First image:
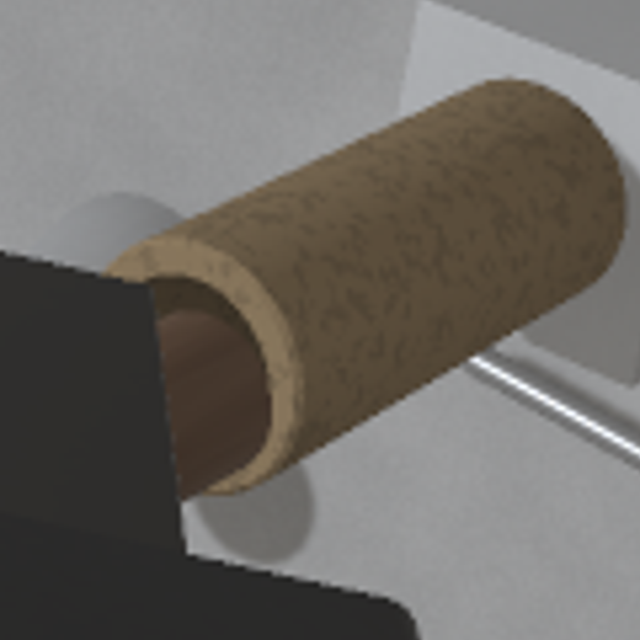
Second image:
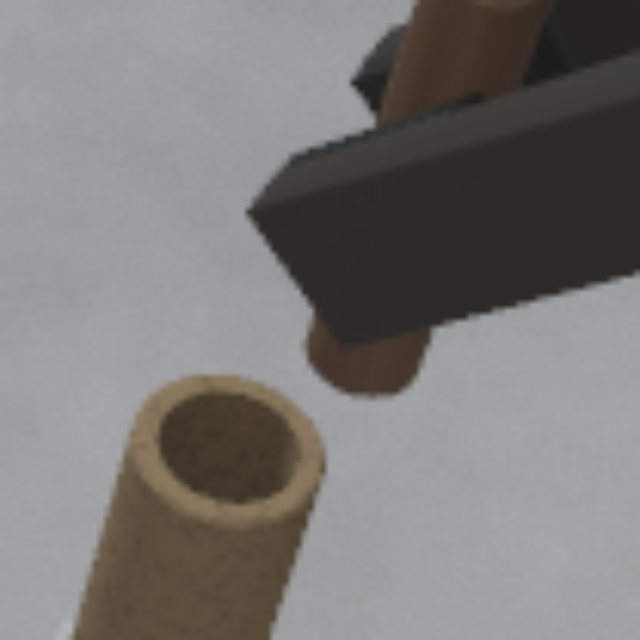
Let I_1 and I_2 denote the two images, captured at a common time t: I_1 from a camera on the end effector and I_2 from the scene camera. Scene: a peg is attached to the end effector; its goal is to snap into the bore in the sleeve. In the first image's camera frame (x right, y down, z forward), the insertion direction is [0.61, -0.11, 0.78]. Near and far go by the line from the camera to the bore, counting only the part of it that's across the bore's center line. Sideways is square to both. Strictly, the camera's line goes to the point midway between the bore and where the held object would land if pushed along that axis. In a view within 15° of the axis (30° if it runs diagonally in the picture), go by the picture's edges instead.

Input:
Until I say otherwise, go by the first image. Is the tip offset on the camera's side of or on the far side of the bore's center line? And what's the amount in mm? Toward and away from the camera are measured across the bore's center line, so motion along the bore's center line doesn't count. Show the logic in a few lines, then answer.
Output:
The first image: tip at [215, 385], bore at [187, 368]
The second image: tip at [359, 364], bore at [229, 447]
Let g be the gap along the axis, d the offset away from the first image's camera, and s the offset downward in the first image
s ≈ 1.6 mm
In the first image it looks -1.0 mm out along the axis: 0.63 g + 0.77 d = -1.0
In the second image it looks 9.0 mm out along the axis: 0.65 g - 0.47 d - 0.59 s = 9.0
Solving: g = 9.0 mm, d = -8.7 mm
Answer: 8.7 mm to the camera's side
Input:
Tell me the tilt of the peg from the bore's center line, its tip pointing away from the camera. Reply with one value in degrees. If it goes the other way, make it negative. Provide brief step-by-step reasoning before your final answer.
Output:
Tip at [215, 385]
10 mm back along its center line: [111, 442]
If it were straight, that would be at [111, 442]
The difference has a component of 0.5 px towards the camera
At about 14.34 px/mm, that's 0.5 / 14.34 = 0.0 mm
Its back end leans asin(0.0 / 10) = 0° that way
Answer: 0
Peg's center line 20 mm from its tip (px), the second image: [417, 191]
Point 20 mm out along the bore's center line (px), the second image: [280, 280]
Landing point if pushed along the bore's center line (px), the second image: [334, 437]
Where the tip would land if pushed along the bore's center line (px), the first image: [302, 338]
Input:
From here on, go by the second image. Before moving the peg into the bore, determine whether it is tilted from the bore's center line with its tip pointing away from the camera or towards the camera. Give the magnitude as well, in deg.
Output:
0°
